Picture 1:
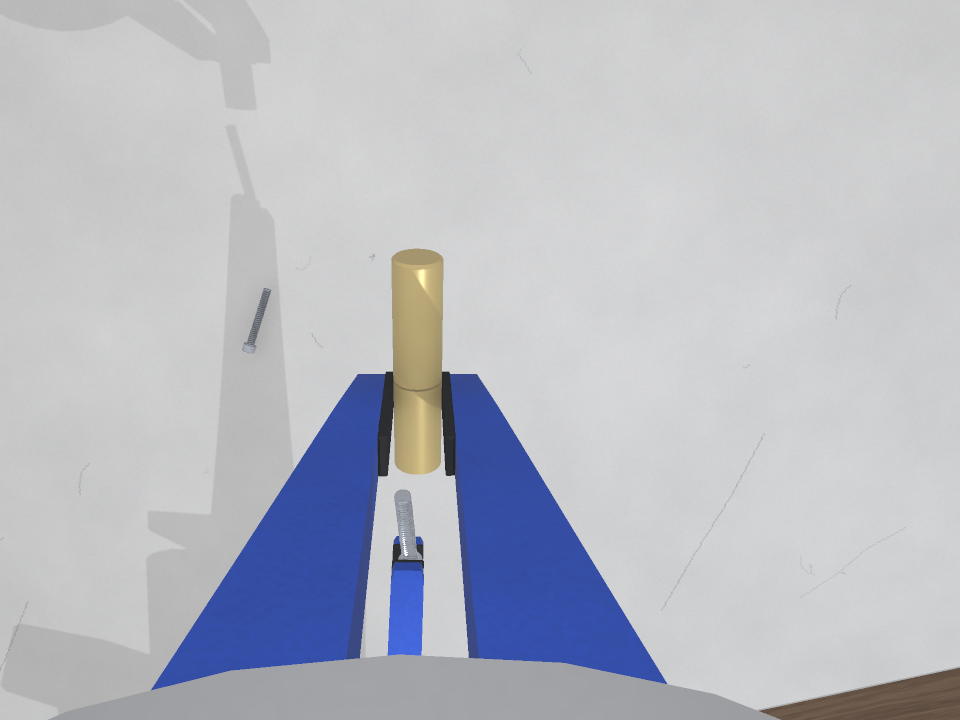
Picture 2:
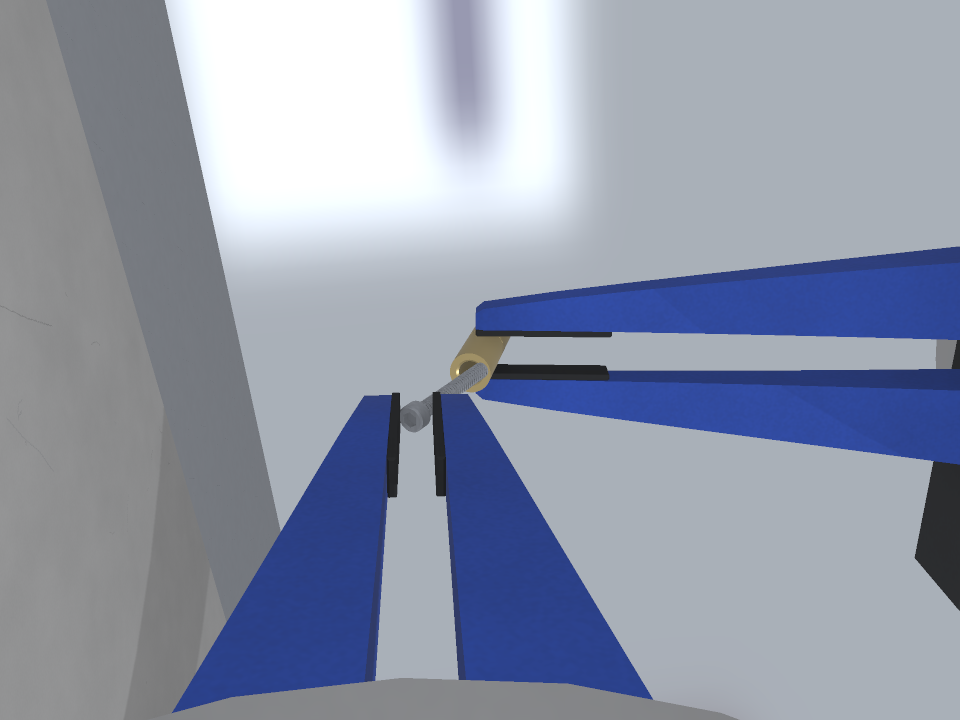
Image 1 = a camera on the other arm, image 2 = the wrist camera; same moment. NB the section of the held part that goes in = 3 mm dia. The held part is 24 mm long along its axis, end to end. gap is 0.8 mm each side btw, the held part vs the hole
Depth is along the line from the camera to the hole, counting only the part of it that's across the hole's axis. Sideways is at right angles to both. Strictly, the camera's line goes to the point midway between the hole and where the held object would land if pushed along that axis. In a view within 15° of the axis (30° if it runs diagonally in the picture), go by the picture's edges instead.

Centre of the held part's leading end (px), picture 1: (402, 495)
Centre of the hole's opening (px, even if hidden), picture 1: (417, 461)
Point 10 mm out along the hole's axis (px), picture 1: (417, 508)
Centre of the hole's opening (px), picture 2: (470, 372)
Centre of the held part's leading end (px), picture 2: (481, 369)
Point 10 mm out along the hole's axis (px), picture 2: (459, 391)
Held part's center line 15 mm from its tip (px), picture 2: (439, 399)
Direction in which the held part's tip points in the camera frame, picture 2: [0.49, -0.33, 0.81]
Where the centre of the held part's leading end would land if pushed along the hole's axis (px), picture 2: (486, 361)
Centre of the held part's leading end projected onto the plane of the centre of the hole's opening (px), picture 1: (402, 471)
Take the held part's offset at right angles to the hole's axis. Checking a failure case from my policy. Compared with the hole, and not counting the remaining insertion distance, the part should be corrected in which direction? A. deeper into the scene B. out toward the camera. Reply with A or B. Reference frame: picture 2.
A
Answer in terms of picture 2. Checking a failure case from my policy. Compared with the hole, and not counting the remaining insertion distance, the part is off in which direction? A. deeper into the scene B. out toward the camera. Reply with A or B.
B
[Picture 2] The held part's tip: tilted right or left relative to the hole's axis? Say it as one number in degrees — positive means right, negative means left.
16
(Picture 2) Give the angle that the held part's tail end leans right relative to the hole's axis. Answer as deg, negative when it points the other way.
-16
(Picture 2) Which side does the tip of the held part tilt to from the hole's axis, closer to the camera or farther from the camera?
Closer
